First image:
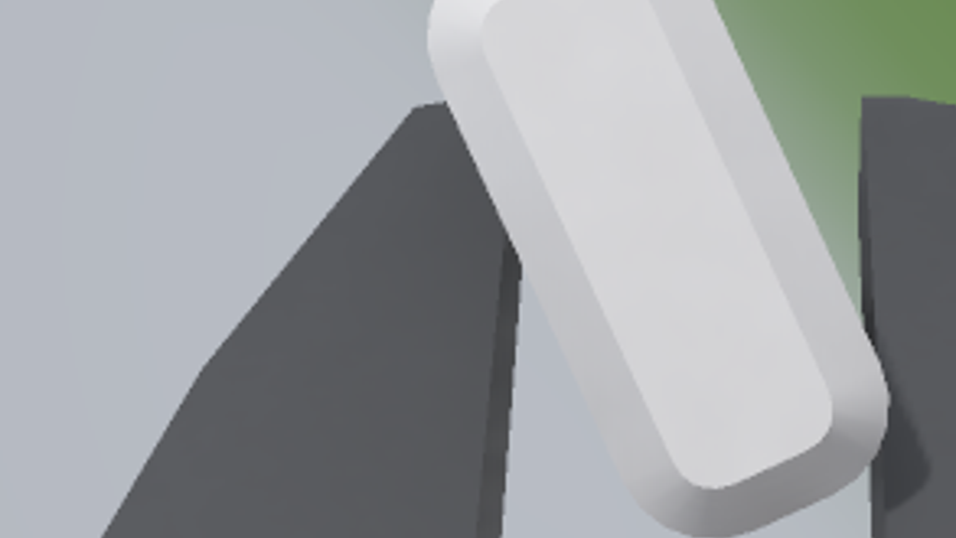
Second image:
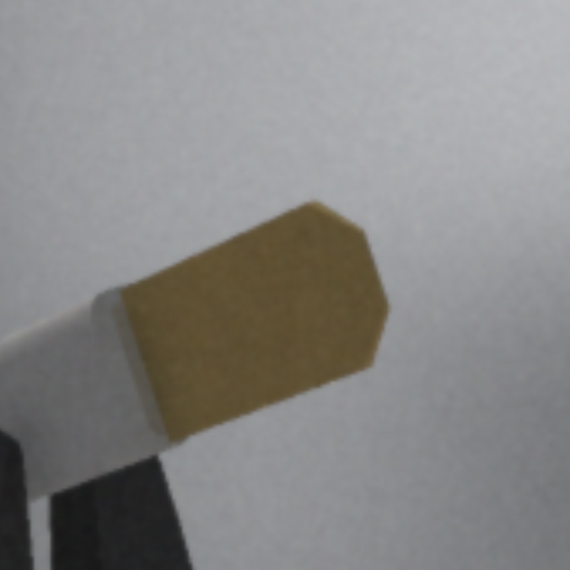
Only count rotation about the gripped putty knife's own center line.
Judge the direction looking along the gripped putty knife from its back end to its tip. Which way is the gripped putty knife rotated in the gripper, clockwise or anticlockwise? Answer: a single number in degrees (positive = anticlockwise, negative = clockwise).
24.7
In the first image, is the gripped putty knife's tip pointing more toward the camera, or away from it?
away
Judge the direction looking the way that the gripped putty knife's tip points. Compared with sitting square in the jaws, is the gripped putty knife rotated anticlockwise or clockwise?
anticlockwise
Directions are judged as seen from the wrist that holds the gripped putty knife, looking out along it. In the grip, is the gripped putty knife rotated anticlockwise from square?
yes
